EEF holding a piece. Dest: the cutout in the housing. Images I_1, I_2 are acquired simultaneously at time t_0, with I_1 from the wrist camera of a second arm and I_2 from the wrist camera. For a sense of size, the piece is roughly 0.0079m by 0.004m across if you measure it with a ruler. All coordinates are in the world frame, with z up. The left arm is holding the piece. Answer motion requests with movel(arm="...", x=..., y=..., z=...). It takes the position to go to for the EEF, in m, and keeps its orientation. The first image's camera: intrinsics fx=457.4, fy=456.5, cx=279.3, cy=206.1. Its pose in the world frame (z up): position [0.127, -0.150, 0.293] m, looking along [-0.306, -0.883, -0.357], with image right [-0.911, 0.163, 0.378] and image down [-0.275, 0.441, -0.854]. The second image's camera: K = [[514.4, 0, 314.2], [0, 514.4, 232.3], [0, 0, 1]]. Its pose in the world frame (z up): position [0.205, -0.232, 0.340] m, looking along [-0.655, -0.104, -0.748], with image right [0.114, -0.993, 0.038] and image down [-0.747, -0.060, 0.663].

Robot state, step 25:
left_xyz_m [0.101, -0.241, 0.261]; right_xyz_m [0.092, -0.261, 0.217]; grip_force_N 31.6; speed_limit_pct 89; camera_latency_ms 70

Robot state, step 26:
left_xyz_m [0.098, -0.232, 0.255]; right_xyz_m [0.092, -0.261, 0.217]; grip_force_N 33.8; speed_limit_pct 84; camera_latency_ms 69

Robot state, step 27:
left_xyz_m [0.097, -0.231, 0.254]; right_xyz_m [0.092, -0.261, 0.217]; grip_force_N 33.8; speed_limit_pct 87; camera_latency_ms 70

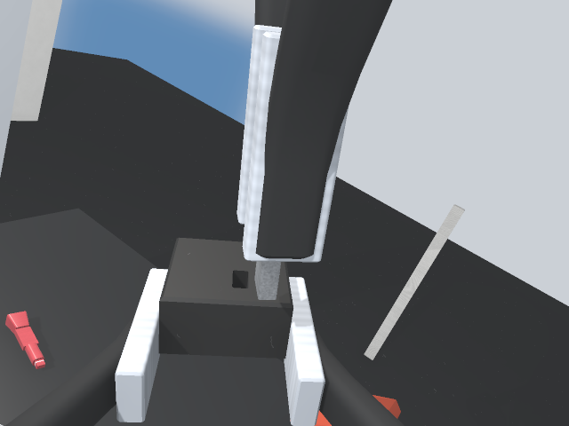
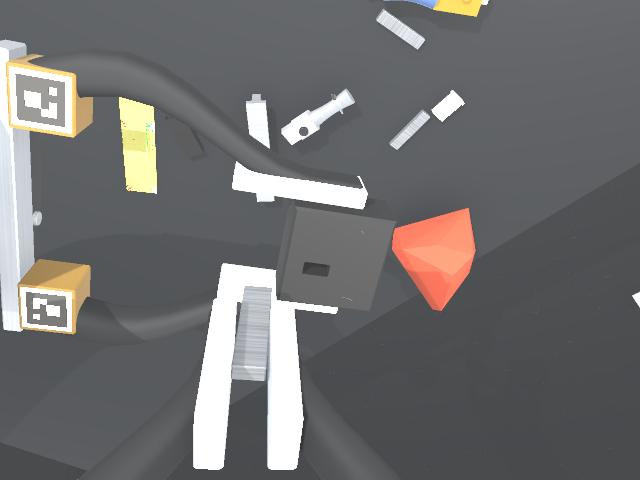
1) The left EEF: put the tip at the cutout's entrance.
movel(arm="left", x=0.098, y=-0.248, z=0.244)
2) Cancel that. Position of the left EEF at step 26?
[0.098, -0.232, 0.255]
